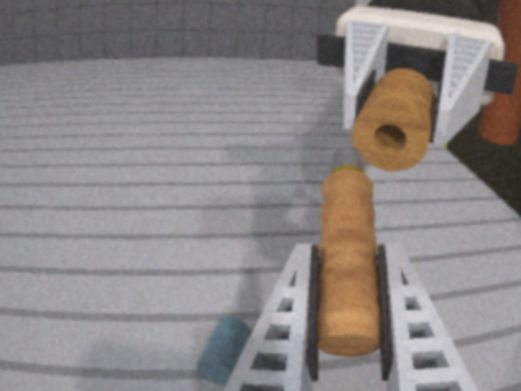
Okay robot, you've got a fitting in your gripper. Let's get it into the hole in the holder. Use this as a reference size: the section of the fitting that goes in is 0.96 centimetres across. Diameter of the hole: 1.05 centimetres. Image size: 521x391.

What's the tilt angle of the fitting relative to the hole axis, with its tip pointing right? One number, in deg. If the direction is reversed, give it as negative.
-17.5
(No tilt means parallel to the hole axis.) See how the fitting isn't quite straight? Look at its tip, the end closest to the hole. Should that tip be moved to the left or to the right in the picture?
Right
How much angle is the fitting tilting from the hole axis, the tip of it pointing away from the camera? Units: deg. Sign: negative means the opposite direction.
-5.8
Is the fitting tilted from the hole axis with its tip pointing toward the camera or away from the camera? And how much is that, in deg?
5.8° toward
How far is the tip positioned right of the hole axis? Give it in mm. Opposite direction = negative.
-9.3
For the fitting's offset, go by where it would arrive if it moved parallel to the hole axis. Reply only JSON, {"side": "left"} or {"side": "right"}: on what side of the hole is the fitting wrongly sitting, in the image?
{"side": "left"}
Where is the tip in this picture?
x=347, y=159
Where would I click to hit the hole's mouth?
x=390, y=138
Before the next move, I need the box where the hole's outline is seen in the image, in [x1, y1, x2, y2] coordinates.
[373, 123, 406, 153]
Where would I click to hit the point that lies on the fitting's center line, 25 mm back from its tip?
x=348, y=229
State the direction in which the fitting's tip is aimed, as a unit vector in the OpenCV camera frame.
[-0.01, -0.70, 0.72]
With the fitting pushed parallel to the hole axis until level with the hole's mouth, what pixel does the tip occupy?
x=359, y=134
